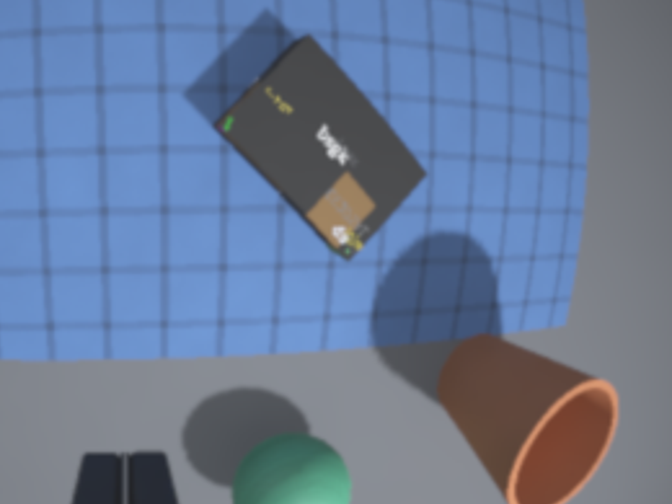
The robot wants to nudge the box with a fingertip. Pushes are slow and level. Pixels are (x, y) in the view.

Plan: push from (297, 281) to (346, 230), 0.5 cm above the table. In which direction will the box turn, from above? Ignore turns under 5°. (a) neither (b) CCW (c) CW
b
